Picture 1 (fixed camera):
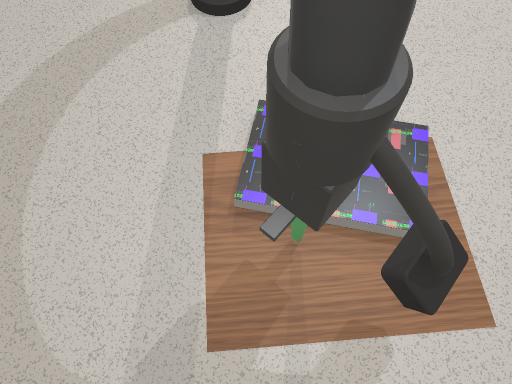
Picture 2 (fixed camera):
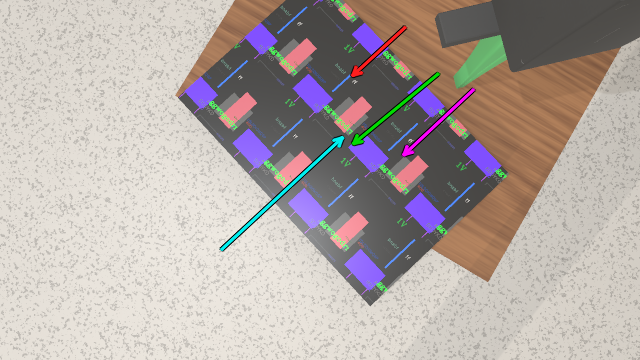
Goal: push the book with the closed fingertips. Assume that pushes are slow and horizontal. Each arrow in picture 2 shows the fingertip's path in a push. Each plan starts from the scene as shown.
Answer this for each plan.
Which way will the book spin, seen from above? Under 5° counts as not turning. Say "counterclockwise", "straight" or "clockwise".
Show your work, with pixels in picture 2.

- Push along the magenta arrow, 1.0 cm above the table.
Center of mass: [341, 138]
Path: [473, 89] to [404, 154]
Looking along the push, its line passes 3.8 cm left of the center of mass.
Pushing on the left turns it clockwise.
Answer: clockwise

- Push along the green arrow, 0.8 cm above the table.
Center of mass: [341, 138]
Path: [438, 74] to [353, 143]
Looking along the push, its line passes 0.8 cm left of the center of mass.
Pushing on the left turns it clockwise.
Answer: clockwise
